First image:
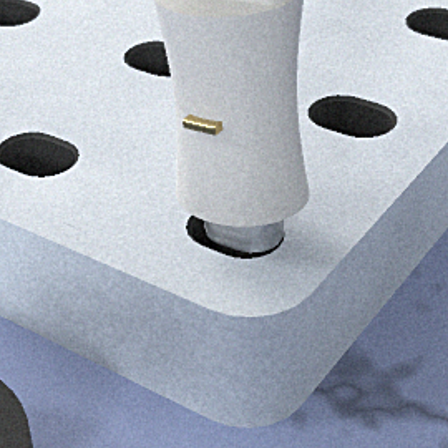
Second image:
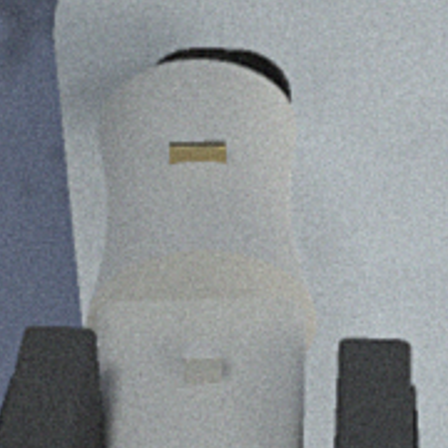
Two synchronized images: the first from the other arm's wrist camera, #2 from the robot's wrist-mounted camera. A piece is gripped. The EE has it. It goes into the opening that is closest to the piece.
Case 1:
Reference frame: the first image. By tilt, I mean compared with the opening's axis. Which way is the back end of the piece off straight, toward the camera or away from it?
Away from the camera, by 4°.
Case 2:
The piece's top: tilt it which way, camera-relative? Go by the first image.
Toward the camera.
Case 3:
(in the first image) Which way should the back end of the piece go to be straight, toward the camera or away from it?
Toward the camera, by 4°.
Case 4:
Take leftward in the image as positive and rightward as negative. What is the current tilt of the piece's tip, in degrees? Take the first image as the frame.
-4°
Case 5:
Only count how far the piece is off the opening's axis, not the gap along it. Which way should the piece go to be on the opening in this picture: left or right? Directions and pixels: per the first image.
left
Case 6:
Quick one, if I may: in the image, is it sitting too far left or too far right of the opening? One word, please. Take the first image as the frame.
right
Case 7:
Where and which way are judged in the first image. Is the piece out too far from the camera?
No
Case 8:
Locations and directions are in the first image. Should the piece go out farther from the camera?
Yes
